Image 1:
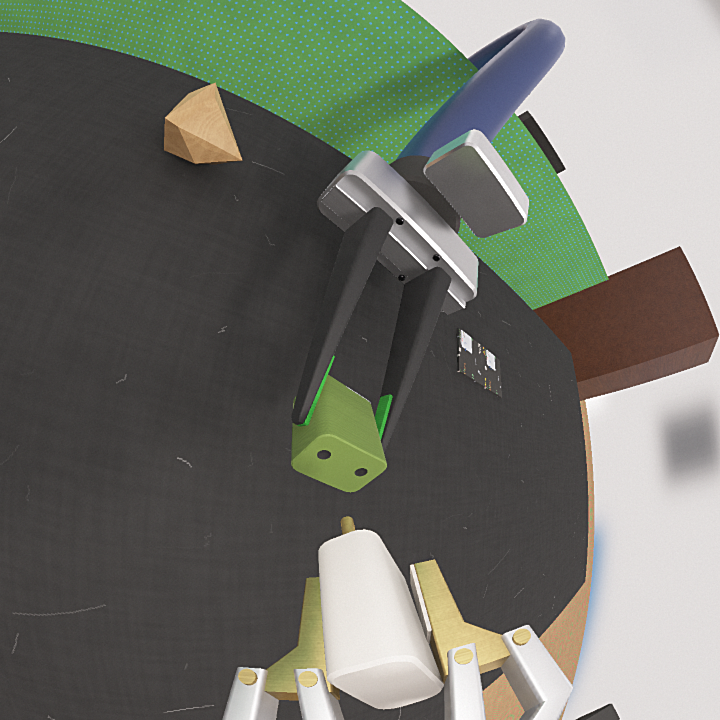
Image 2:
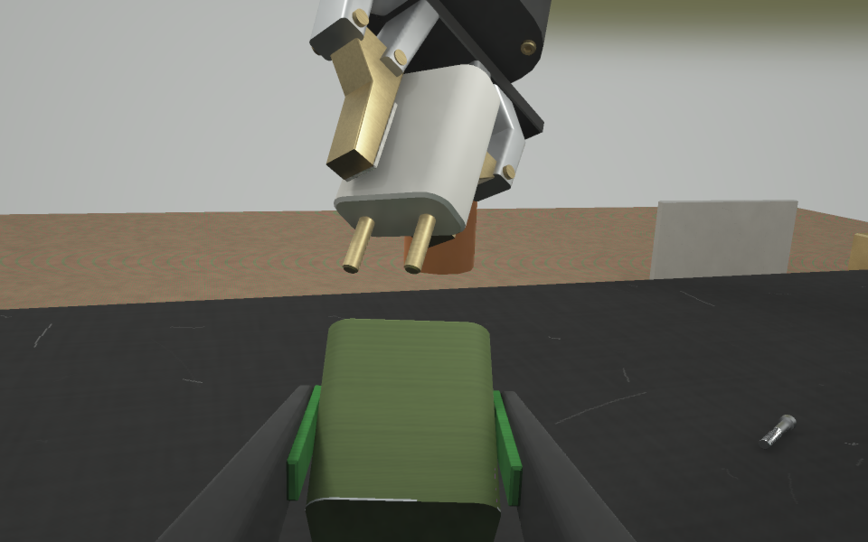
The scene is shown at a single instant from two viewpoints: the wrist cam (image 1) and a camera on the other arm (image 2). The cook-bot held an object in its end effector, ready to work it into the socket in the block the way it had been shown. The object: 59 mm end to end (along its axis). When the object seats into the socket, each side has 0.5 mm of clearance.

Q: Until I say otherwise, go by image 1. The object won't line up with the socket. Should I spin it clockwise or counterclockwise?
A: Spin it 27° counterclockwise.
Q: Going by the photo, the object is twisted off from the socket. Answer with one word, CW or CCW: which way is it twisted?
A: CW
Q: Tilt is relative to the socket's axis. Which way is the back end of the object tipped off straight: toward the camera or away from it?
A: The back end is tipped toward the camera.
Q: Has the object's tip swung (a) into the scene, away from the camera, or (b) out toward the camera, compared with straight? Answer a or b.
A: a
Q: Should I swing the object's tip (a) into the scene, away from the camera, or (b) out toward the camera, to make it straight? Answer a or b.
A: b
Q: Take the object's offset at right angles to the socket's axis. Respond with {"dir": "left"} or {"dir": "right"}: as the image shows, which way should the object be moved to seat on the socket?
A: {"dir": "left"}
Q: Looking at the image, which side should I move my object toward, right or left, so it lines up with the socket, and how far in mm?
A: Left, 1 mm
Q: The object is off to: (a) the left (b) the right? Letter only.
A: b
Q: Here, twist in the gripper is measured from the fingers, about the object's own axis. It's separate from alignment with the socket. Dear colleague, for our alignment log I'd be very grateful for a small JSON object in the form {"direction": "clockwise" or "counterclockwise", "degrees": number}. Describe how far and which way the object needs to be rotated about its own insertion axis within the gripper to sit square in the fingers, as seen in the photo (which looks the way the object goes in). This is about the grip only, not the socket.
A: {"direction": "clockwise", "degrees": 16}
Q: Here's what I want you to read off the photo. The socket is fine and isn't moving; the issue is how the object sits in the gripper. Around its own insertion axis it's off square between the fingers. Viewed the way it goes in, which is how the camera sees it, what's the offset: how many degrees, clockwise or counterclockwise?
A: 16 degrees counterclockwise
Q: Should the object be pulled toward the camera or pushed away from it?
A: pulled
